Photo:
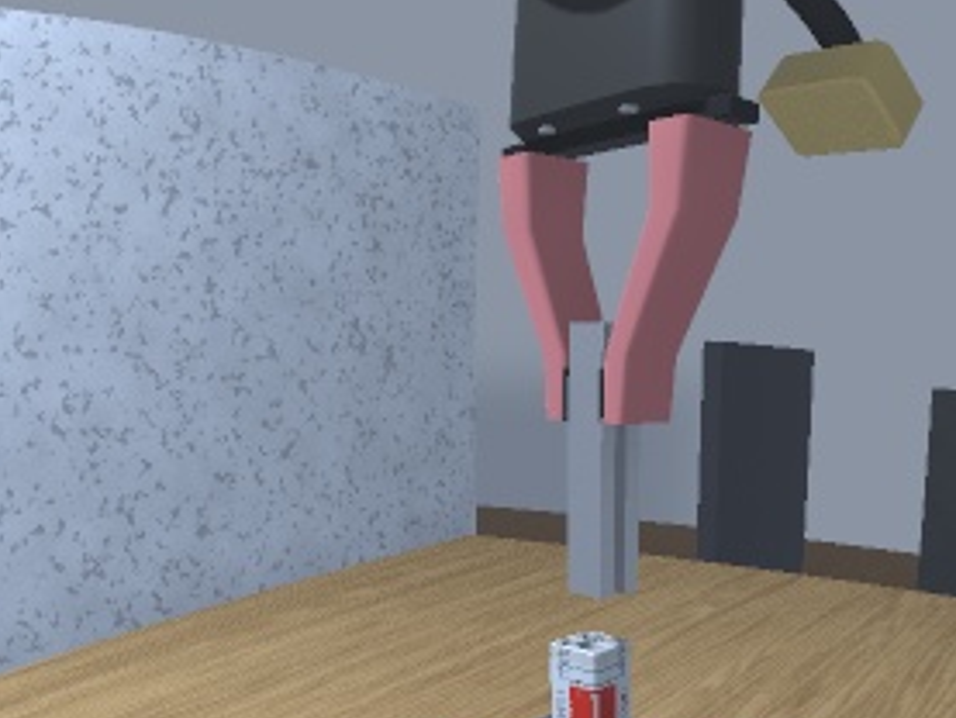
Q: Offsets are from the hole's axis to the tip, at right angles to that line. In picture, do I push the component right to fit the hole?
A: No
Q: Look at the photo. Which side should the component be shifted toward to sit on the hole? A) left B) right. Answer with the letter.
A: A
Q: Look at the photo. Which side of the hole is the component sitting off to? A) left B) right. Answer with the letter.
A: B
